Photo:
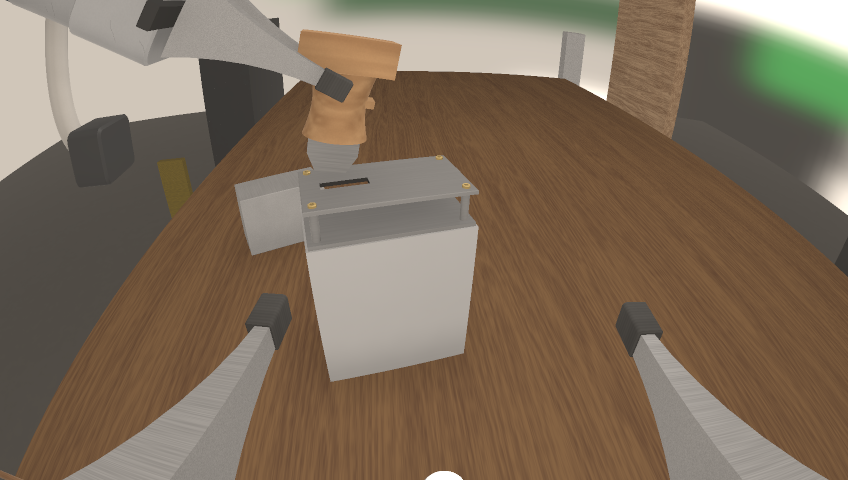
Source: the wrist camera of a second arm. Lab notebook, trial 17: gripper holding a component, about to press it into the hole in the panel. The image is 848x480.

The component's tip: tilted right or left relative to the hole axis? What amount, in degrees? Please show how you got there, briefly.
Tip at (329, 170)
50 mm back along its center line: (342, 81)
If it were straight, that would be at (323, 81)
The difference has a component of 18.6 px right
At about 1.94 px/mm, that's 18.6 / 1.94 = 9.6 mm
Its top leans asin(9.6 / 50) = 11° that way, so its tip points left
Answer: 11° left
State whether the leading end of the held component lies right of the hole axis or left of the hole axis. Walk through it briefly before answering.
Tip at (329, 170), hole at (344, 183)
Gap along the axis ≈ 9.1 mm
Pushed straight in, it lands at (331, 185)
Its miss has a component of 13.3 px left
Scale that way ≈ 1.76 px/mm
Offset = 13.3 / 1.76 = 7.6 mm
Answer: left
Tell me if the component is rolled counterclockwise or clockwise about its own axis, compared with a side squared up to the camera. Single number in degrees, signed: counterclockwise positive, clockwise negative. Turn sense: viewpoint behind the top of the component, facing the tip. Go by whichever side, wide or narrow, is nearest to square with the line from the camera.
+4
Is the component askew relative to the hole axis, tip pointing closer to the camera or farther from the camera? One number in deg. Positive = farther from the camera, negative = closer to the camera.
-1
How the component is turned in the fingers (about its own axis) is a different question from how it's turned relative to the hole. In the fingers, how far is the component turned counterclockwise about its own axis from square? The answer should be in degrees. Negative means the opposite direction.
0
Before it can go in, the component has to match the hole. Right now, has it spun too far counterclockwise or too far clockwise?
clockwise
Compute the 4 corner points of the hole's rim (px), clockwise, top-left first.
(319, 183), (367, 177), (370, 183), (320, 189)
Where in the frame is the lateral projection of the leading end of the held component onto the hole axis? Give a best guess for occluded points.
(343, 168)
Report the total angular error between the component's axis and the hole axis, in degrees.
11
